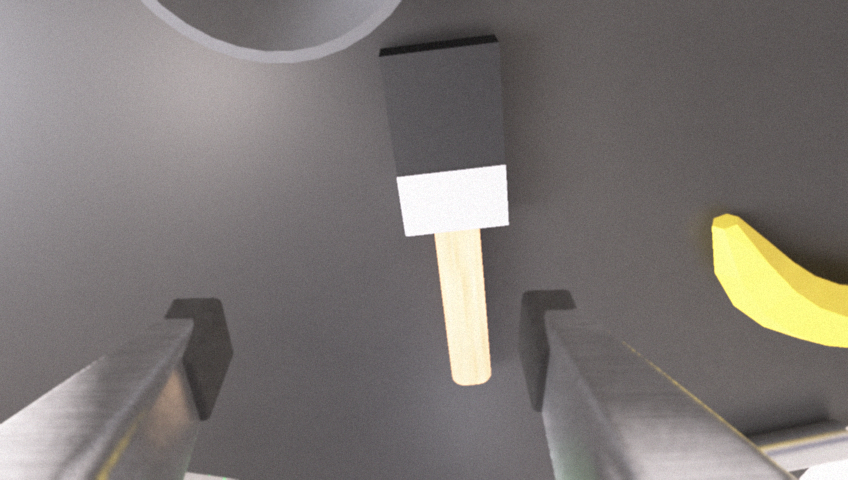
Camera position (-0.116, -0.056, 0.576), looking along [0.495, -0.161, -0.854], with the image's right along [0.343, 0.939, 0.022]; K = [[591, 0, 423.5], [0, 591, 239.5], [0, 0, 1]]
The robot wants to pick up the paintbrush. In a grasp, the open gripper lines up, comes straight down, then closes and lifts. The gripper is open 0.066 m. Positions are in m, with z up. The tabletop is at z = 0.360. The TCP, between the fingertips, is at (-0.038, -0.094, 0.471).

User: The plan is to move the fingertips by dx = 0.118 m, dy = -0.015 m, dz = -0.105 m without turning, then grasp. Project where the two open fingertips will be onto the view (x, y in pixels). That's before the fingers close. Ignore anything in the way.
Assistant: (382, 373) and (519, 369)

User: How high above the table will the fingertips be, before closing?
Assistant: 0.007 m

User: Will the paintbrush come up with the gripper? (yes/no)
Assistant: yes
